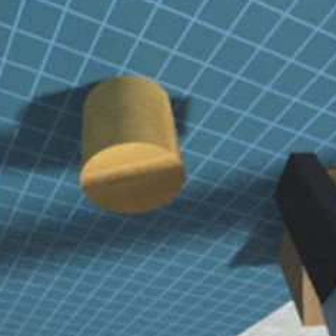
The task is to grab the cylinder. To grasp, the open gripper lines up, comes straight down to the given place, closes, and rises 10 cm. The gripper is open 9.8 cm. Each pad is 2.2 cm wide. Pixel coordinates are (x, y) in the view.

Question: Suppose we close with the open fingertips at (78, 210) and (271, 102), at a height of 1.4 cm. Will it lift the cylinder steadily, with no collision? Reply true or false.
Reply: false
